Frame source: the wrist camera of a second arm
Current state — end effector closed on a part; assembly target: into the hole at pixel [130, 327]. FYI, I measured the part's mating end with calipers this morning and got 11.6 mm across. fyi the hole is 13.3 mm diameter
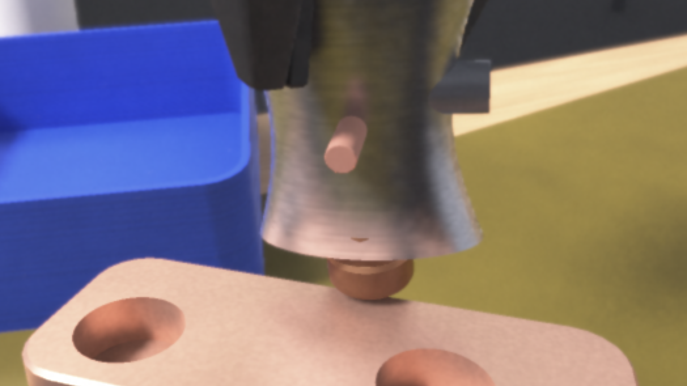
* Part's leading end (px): (371, 273)
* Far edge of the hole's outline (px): (138, 297)
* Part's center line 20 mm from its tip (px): (360, 141)
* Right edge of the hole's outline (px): (185, 324)
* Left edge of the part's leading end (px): (331, 279)
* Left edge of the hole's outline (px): (73, 330)
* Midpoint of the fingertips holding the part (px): (354, 78)
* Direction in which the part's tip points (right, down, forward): [0.09, 0.87, 0.49]
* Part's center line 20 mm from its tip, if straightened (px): (379, 135)
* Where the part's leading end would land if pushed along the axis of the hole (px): (370, 283)
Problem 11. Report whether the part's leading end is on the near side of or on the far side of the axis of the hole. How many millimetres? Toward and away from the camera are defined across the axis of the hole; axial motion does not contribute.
7.5 mm to the far side
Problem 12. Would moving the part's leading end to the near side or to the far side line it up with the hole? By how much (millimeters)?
7.5 mm to the near side
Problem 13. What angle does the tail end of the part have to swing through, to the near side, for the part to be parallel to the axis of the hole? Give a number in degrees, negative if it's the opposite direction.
-5
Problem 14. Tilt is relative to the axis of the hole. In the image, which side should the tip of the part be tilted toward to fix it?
Left
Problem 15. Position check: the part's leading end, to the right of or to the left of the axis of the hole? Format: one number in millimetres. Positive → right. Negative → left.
+31.0
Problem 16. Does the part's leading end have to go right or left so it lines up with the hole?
Left
